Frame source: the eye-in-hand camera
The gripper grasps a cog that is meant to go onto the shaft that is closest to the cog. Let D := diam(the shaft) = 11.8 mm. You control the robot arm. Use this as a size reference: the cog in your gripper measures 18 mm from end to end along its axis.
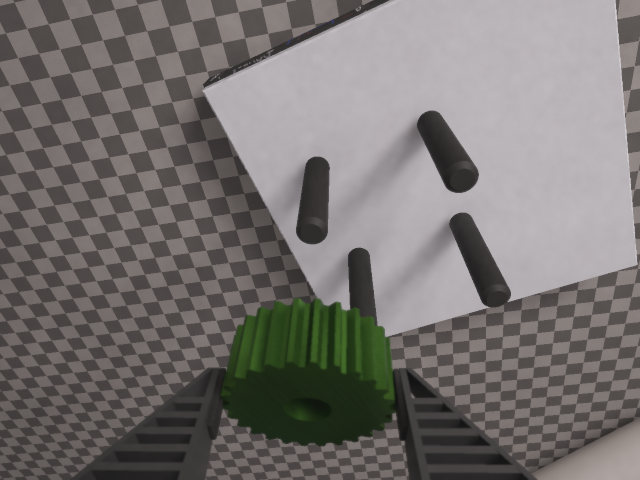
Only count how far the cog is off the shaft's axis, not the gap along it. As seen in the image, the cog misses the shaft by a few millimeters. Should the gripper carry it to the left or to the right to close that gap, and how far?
To the left, 3 mm

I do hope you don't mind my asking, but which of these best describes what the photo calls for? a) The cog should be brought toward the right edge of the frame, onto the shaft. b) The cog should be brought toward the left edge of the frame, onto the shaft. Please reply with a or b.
b

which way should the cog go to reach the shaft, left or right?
left

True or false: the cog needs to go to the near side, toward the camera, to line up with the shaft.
True

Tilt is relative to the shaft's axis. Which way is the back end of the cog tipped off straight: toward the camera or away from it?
The back end is tipped away from the camera.
